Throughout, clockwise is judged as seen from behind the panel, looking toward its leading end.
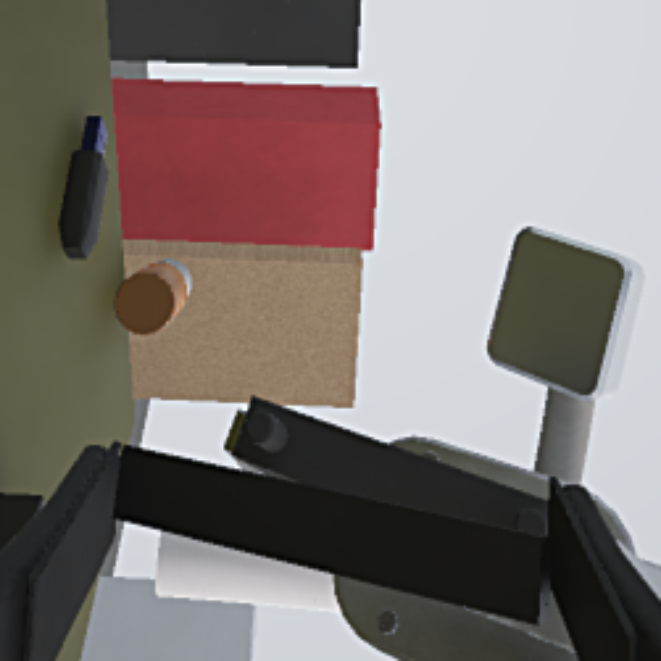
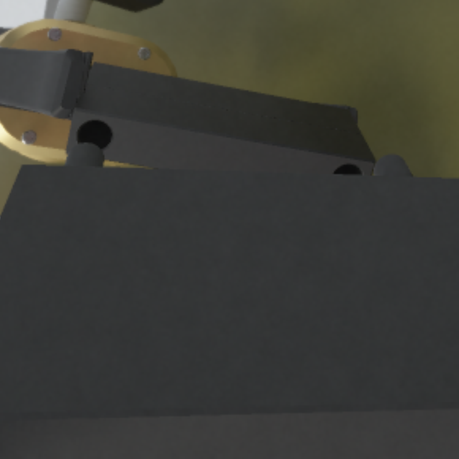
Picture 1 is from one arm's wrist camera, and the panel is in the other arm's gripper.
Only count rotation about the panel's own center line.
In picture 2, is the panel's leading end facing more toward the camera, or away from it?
Away
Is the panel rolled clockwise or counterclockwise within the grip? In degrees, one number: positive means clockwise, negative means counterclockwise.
0
